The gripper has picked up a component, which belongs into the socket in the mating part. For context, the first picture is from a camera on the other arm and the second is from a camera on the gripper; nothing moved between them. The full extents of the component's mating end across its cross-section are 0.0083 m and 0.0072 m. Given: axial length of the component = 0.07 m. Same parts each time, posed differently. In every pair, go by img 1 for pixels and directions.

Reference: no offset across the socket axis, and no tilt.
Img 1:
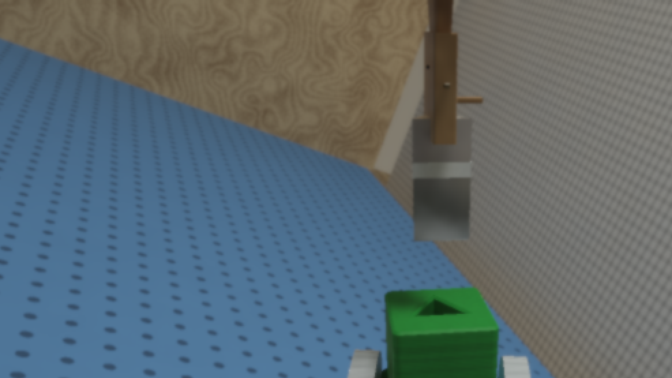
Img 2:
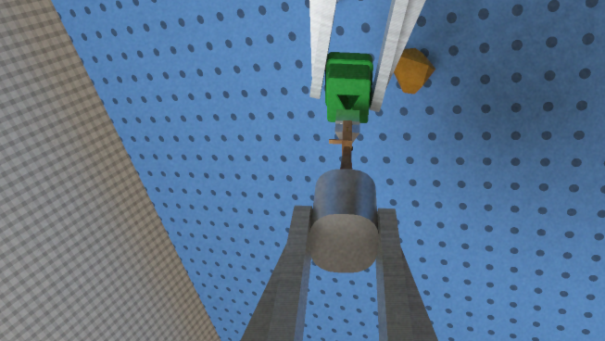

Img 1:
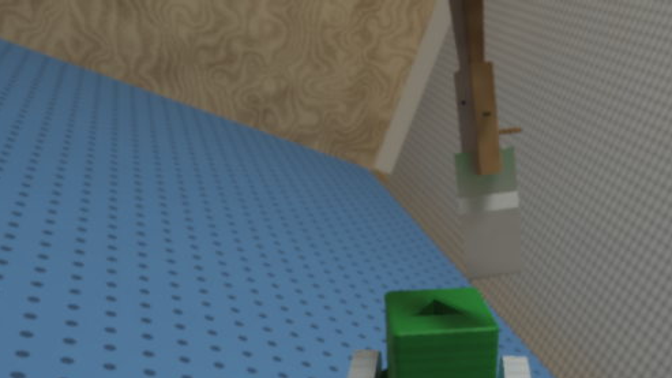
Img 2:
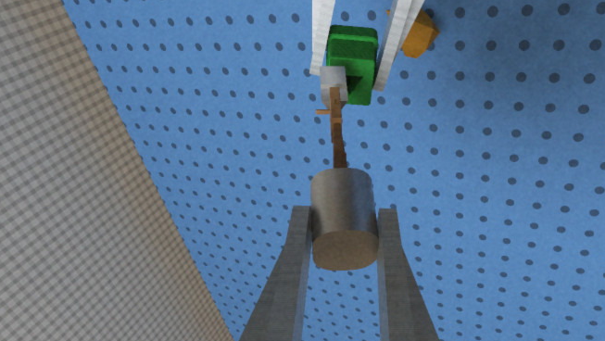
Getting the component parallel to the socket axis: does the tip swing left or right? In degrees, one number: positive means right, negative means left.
-7
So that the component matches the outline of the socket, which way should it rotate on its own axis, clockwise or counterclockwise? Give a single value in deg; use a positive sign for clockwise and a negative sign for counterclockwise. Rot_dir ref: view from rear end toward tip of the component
2
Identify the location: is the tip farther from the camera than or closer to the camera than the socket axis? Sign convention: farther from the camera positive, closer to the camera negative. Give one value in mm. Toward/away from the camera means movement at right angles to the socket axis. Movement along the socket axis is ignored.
-6.3
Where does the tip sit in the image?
[491, 273]
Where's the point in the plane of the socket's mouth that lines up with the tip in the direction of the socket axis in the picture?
[489, 324]
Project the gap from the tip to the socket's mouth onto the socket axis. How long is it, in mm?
8.1 mm

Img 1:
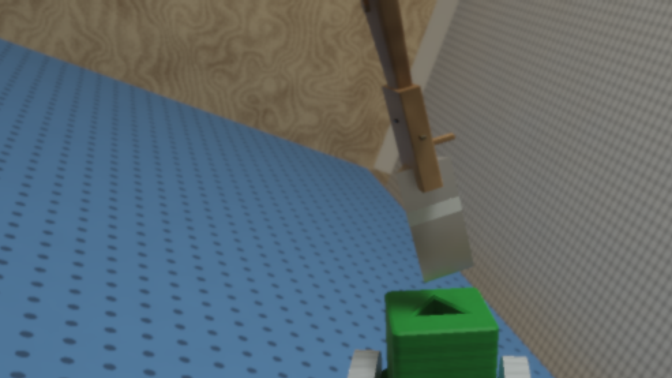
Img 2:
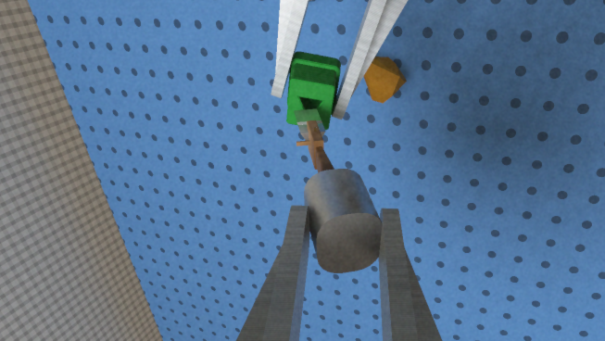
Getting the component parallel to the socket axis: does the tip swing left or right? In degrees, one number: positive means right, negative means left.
-13
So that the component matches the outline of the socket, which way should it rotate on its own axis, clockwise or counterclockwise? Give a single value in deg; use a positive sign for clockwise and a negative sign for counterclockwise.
9
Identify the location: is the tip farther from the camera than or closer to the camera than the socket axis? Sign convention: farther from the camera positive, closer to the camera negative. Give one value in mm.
1.4
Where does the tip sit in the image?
[444, 270]
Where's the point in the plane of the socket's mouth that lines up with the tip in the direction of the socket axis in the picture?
[444, 304]
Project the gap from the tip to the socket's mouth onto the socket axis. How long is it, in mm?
5.8 mm

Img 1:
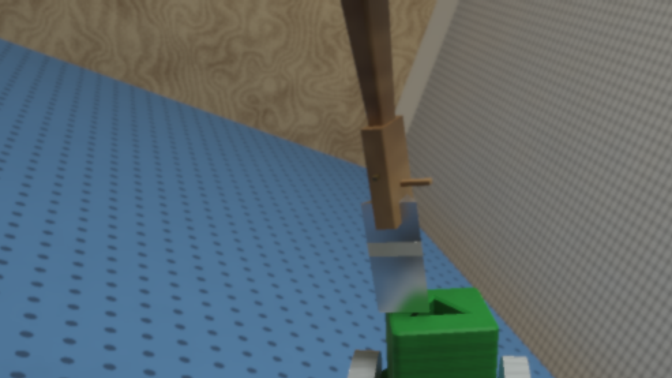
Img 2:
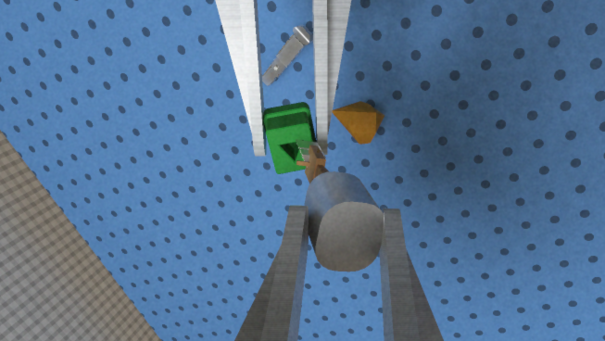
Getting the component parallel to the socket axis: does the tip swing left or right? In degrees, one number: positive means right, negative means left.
-6
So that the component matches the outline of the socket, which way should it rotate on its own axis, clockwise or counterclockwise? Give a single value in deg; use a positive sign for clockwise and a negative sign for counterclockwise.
-22
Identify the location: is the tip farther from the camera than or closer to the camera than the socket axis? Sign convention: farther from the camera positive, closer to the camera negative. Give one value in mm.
-1.1
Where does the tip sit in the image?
[408, 306]
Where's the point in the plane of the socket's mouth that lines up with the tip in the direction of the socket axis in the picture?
[408, 310]
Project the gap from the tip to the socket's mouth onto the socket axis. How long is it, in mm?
0.7 mm

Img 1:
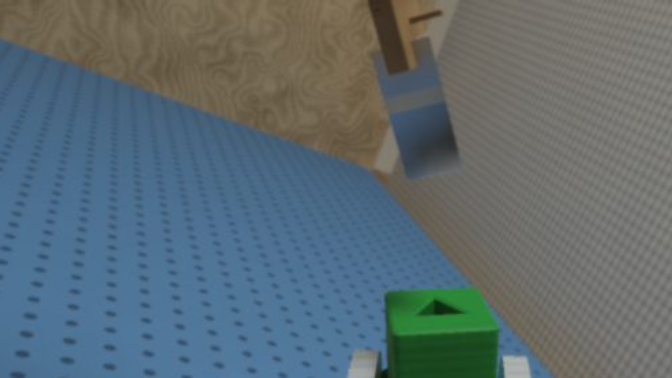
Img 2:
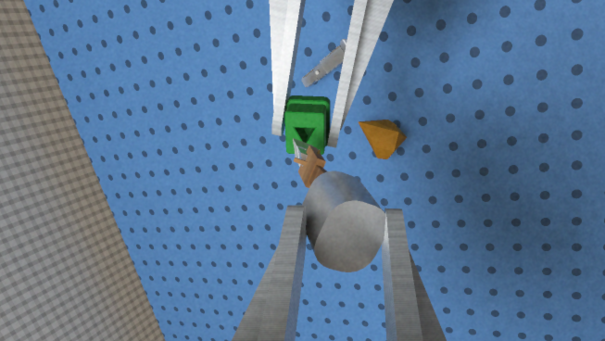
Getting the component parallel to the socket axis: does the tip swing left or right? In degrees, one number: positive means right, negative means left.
-16
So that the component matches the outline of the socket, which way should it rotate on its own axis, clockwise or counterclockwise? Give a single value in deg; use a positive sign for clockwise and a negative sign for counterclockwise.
-24
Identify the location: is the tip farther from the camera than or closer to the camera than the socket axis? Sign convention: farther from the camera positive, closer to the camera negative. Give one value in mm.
-1.5
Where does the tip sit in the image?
[439, 170]
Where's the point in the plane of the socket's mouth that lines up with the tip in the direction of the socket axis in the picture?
[438, 311]
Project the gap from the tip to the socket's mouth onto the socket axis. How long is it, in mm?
21.6 mm

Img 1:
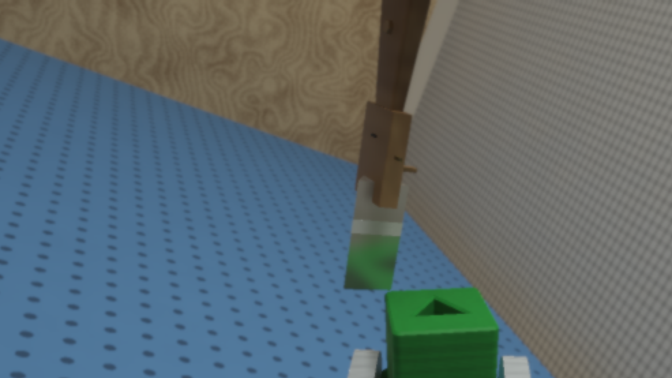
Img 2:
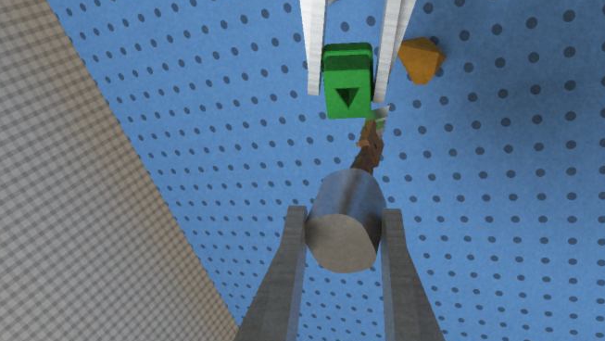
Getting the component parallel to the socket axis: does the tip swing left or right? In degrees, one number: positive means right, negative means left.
11
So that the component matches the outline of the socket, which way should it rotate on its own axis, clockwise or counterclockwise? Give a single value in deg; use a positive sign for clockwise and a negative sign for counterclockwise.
19
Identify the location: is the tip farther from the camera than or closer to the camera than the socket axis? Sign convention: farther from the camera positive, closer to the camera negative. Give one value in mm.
5.5
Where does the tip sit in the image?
[362, 284]
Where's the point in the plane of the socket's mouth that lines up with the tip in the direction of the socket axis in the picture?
[362, 296]
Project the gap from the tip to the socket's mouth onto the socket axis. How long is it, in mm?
2.0 mm
